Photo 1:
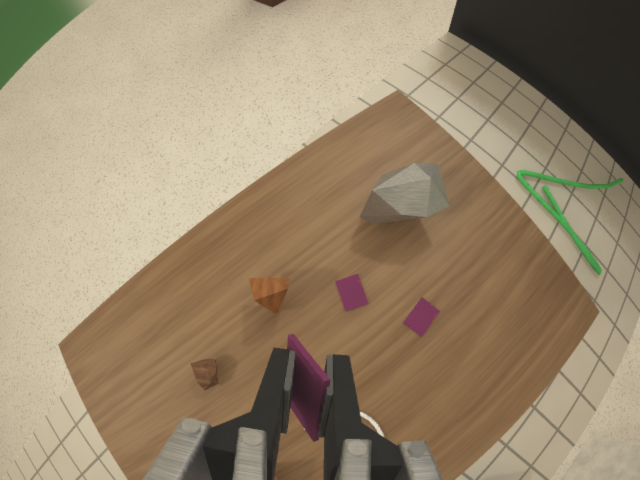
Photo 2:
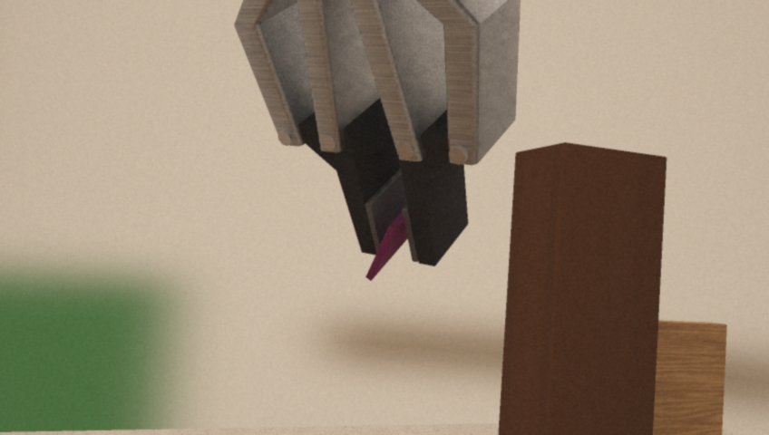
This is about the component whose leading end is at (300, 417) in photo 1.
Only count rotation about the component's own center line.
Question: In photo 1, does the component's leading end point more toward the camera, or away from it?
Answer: Away
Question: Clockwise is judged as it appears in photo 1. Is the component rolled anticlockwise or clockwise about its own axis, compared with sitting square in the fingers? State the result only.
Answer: Anticlockwise
